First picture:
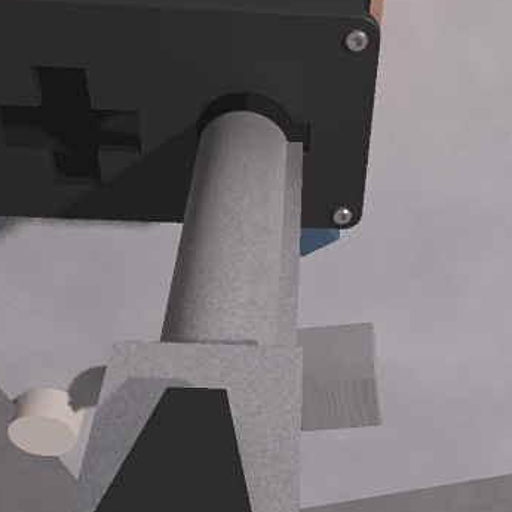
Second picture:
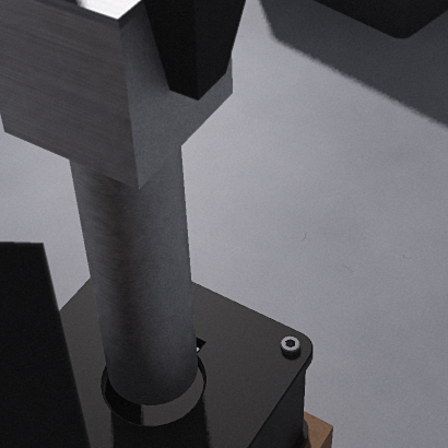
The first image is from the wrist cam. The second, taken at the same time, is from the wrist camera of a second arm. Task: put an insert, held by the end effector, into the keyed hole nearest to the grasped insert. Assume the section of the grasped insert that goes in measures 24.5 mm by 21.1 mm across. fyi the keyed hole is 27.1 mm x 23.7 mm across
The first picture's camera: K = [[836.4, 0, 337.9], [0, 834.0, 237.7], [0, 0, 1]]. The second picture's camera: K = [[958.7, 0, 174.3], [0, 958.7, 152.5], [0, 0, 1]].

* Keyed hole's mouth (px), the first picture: [244, 137]
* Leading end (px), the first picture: [244, 148]
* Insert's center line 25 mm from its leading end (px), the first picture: [236, 212]
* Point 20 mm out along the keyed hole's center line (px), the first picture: [238, 186]
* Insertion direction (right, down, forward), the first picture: [-0.02, -0.65, 0.76]
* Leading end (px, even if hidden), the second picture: [152, 367]
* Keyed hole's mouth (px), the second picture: [153, 380]
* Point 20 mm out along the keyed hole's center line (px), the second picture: [146, 327]
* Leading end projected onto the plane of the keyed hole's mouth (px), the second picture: [154, 379]
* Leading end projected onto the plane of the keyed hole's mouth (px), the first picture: [245, 137]
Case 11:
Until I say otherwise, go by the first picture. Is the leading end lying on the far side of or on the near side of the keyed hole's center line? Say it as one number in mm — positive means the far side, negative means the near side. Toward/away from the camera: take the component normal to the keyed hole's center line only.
0
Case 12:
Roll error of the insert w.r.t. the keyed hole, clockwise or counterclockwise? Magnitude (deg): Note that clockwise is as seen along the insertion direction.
0 degrees
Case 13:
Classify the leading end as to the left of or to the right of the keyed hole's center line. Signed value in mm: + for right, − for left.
0
